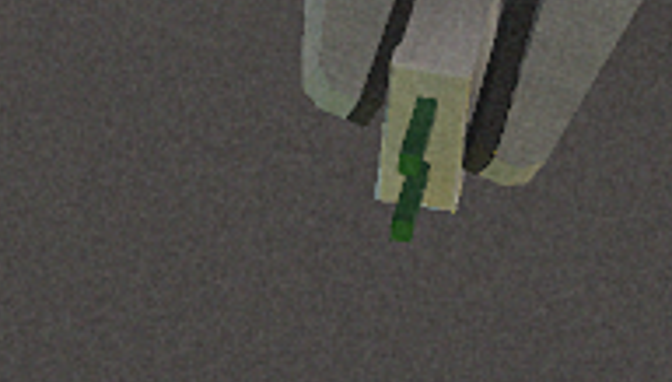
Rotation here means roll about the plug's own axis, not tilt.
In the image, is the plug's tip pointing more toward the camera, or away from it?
Toward
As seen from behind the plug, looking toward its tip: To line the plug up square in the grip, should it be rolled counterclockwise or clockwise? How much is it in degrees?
18.5° counterclockwise
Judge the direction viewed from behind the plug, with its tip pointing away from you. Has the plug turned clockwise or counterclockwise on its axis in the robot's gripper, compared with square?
Clockwise
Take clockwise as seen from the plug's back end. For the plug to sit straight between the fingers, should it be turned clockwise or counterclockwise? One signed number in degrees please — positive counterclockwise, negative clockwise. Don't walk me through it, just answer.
+18.5
